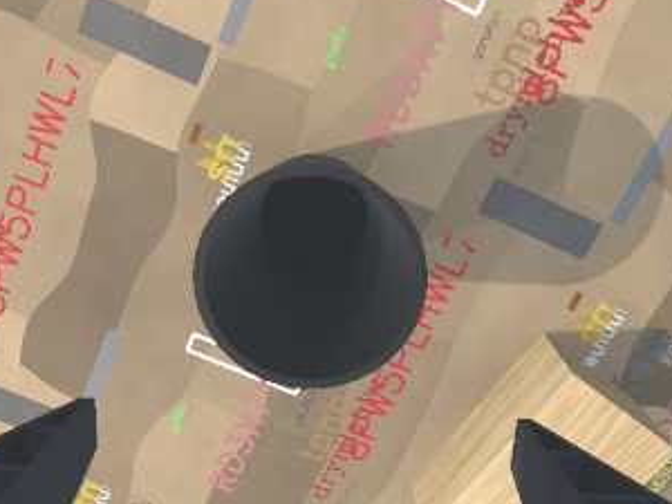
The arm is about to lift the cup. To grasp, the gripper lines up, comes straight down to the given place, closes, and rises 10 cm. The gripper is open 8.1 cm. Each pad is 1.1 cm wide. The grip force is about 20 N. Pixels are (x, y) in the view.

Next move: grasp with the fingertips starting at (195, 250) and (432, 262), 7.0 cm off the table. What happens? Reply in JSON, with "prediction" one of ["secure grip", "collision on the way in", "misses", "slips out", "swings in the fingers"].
{"prediction": "secure grip"}
